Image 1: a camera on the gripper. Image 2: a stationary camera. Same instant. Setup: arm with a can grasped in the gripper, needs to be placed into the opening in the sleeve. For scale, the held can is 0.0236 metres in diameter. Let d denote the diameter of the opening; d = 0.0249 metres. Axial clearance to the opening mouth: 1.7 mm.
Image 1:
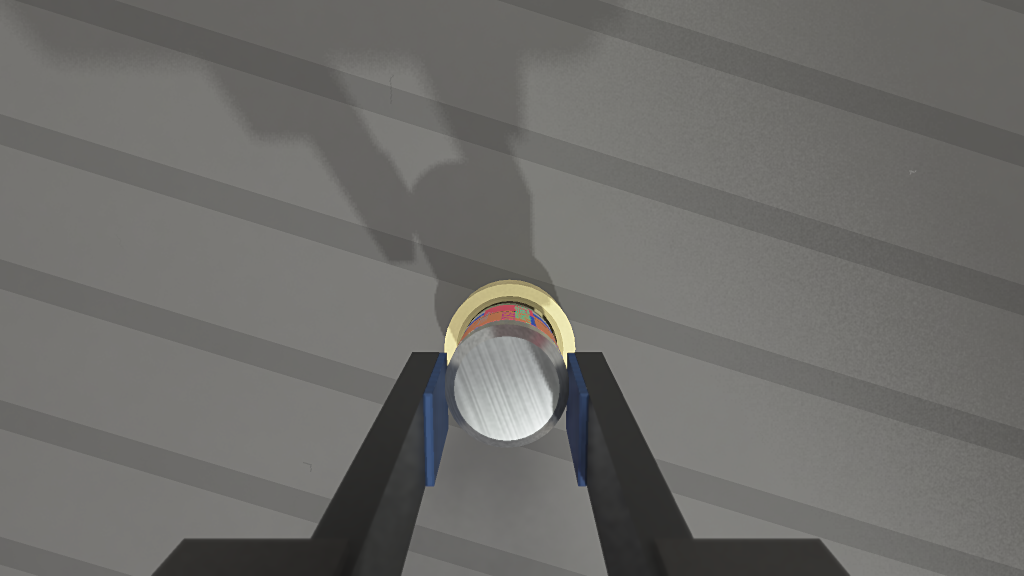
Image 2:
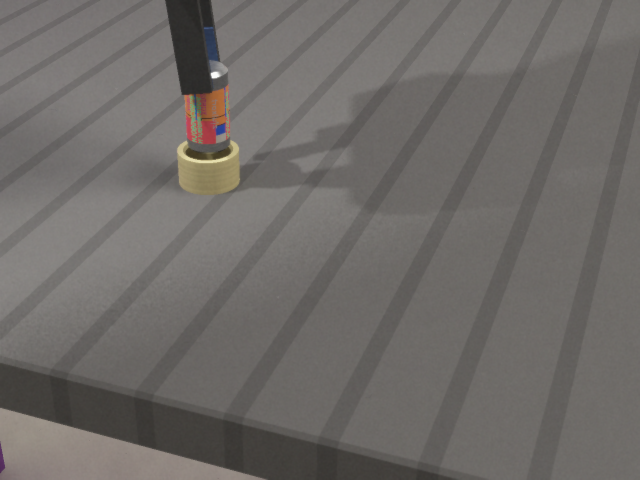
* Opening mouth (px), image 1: (509, 349)
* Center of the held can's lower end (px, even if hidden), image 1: (508, 348)
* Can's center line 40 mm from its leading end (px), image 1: (507, 381)
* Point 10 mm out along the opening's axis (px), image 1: (509, 356)
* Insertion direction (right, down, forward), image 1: [0.00, -0.07, 1.00]
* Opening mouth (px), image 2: (208, 149)
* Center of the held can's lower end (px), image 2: (209, 146)
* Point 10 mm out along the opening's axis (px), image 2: (207, 132)
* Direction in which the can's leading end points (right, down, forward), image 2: [-0.01, 0.86, 0.51]
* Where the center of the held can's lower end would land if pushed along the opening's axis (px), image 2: (209, 149)
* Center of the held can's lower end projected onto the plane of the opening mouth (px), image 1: (508, 347)

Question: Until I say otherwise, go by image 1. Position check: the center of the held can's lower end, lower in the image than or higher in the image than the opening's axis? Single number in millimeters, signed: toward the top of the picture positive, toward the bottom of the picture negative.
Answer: 1
